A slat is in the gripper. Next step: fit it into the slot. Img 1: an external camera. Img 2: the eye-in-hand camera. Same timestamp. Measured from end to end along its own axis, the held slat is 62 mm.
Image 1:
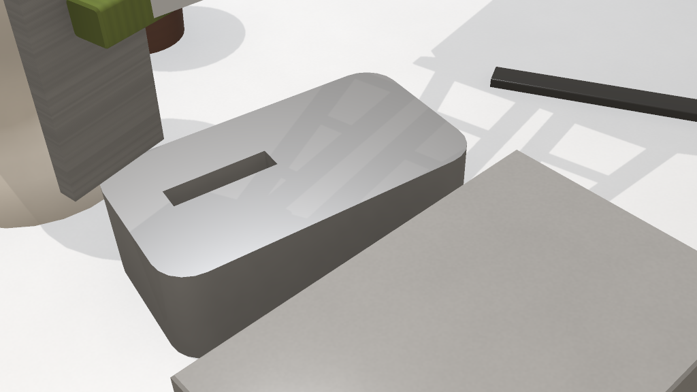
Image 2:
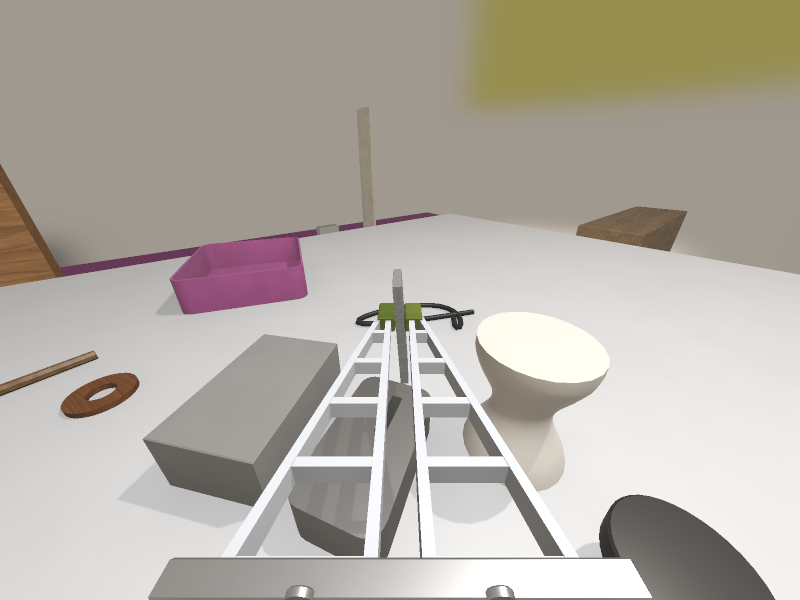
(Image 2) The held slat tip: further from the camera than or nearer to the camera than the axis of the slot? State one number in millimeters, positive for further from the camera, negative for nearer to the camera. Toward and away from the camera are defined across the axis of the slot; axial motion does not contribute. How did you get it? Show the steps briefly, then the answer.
Image 2: bottom at [404, 369], slot at [389, 413]
Image 1: bottom at [114, 165], slot at [221, 177]
Let g be the gap along the axis, d the offset away from image 2's camera, and s the offset to the right in image 2
s ≈ 9.5 mm
In image 2 it looks 25.5 mm out along the axis: 0.66 g + 0.75 d - 0.03 s = 25.5
In image 1 it looks 6.2 mm out along the axis: 0.78 g - 0.42 d + 0.46 s = 6.2
Solving: g = 14.2 mm, d = 21.9 mm
=> 21.9

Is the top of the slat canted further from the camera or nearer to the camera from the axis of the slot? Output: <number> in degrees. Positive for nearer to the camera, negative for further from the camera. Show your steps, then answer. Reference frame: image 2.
If it were straight, the slat would be seen about 50° from end-on
It's seen about 51° from end-on
Its top leans 51 - 50 = 1° further from the camera, so its bottom points nearer to the camera
=> -1

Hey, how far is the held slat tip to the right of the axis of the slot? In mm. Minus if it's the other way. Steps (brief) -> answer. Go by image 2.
Bottom at [404, 369], slot at [389, 413]
Gap along the axis ≈ 14.2 mm
Pushed straight in, it lands at [404, 386]
Its miss has a component of 15.4 px to the right
Scale that way ≈ 1.63 px/mm
Offset = 15.4 / 1.63 = 9.4 mm
=> 9.4

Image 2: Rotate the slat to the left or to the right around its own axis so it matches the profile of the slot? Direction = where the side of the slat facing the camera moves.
left
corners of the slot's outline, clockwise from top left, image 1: [162, 191], [264, 150], [277, 164], [173, 206]
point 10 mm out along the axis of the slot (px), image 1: [215, 144]
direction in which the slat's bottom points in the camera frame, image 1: [-0.03, 0.72, 0.69]
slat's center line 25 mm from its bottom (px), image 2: [401, 335]
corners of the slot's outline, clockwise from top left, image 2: [392, 395], [402, 398], [384, 435], [373, 431]
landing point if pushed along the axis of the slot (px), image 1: [127, 213]

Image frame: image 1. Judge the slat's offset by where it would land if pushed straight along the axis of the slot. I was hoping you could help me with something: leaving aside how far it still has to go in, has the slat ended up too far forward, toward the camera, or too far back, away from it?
forward

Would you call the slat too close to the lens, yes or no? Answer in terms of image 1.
Yes
